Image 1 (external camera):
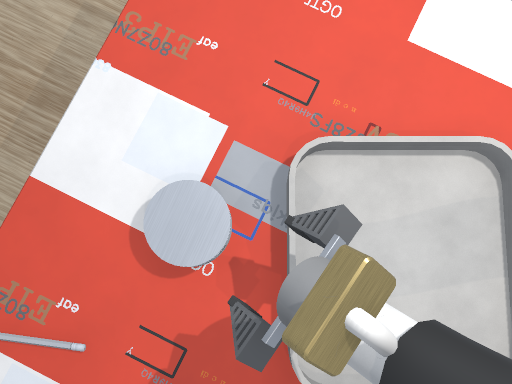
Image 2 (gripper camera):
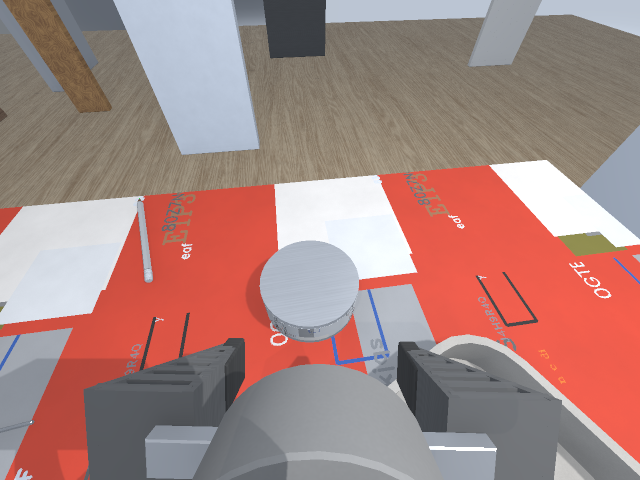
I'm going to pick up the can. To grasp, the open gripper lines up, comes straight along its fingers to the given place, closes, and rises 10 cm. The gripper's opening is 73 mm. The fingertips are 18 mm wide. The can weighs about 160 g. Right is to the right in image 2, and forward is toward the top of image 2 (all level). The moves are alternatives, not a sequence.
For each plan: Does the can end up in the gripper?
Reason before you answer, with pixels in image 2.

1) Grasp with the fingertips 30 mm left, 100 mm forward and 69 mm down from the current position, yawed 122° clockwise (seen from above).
Open fingertips: (260, 297) and (310, 241)
Their height above the table: 29 mm
Way in: a finger hits the can at (261, 295).
Answer: No

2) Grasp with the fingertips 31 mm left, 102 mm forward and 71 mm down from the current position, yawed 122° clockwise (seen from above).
Open fingertips: (261, 295) and (309, 240)
Their height above the table: 27 mm
Way in: a finger hits the can at (261, 293).
Answer: No
